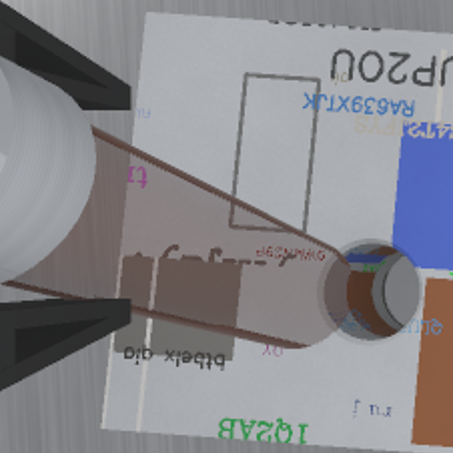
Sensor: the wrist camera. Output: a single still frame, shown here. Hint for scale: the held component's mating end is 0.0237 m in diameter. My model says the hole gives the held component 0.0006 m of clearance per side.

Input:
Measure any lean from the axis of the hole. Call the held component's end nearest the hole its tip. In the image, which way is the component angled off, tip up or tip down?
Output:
Tip down
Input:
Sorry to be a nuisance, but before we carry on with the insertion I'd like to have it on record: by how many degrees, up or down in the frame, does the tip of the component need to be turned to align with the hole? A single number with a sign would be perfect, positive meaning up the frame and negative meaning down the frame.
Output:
+11°
